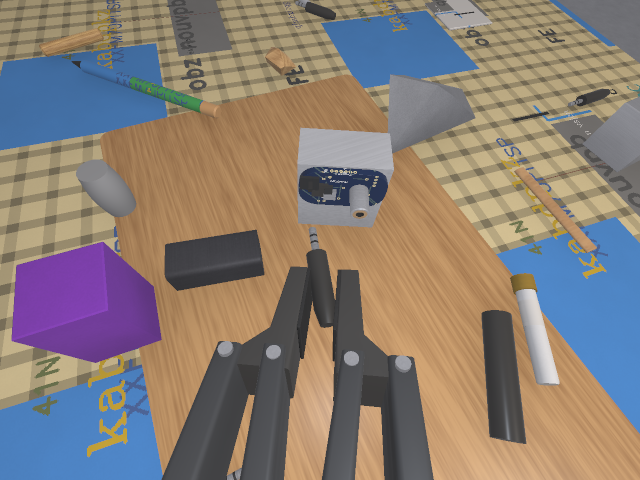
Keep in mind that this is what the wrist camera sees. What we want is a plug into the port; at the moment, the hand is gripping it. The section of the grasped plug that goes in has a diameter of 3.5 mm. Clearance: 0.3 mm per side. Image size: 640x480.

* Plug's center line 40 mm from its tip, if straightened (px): (308, 312)
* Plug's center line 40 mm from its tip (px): (325, 310)

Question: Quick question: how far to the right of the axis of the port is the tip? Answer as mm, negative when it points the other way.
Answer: -22.9

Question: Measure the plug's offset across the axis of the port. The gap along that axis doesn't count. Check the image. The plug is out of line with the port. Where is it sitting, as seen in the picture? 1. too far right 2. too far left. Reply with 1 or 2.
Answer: 2
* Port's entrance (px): (359, 214)
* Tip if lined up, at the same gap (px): (360, 235)
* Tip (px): (312, 228)

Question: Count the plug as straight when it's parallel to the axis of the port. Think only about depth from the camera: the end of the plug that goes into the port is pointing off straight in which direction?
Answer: Away from the camera
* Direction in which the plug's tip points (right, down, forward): [-0.14, -0.84, 0.52]
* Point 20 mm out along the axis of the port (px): (361, 250)

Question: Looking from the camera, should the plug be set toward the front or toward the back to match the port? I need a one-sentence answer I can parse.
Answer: It should be set toward the back.

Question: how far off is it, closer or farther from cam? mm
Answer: closer, 6.7 mm
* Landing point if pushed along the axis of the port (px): (313, 206)
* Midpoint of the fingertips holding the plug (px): (324, 285)
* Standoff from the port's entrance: 12.1 mm

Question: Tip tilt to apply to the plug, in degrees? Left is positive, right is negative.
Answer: -10°

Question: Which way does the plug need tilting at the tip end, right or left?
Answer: Right
